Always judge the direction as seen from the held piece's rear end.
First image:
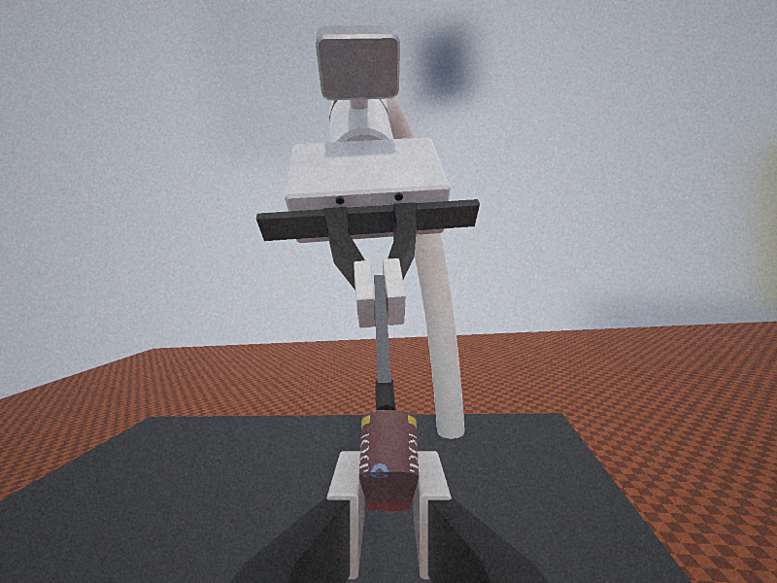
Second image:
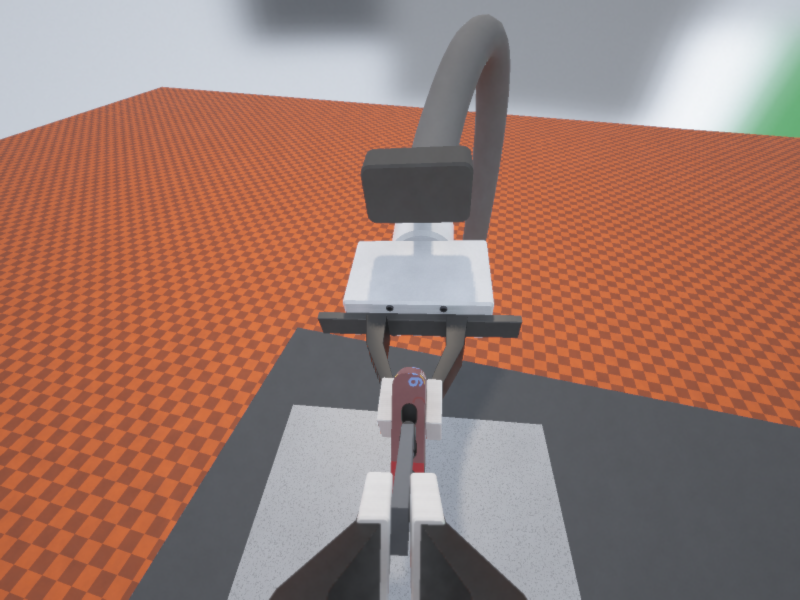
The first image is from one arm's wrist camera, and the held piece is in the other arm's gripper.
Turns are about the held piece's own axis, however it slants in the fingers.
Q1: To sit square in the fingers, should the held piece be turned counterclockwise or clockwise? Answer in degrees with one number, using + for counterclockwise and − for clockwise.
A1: 0
